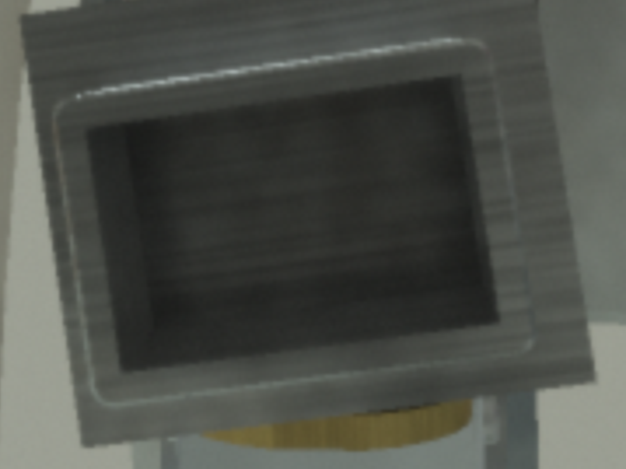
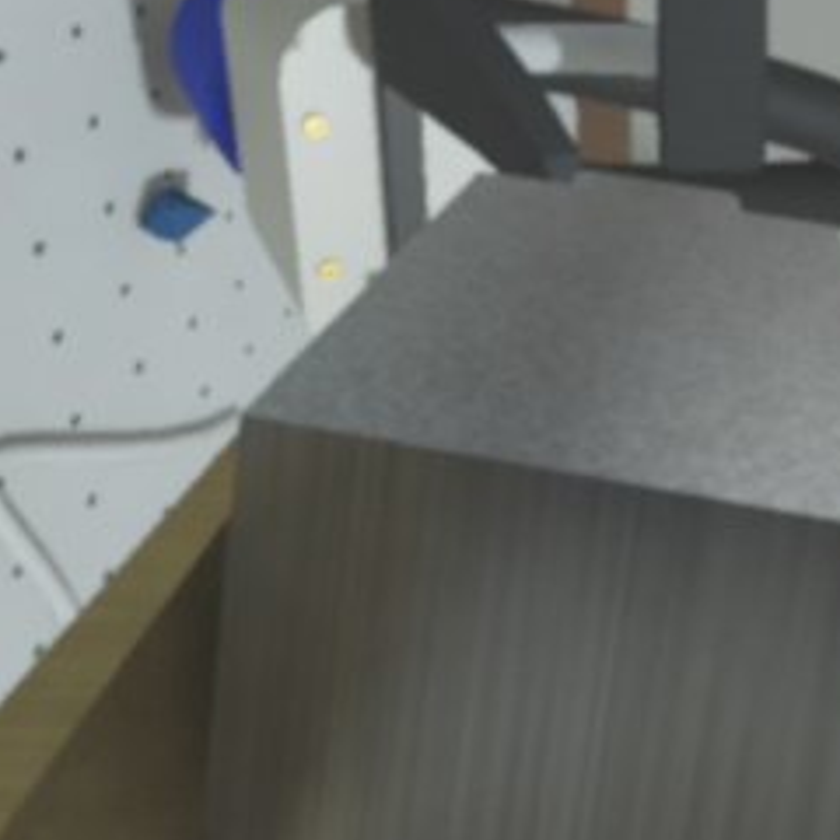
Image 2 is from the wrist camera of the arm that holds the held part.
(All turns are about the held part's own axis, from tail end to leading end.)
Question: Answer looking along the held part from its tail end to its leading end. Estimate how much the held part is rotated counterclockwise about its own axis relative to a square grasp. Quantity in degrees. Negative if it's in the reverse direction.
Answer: -7.8

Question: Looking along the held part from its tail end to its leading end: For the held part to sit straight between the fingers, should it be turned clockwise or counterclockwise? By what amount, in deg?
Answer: 7.8 deg counterclockwise
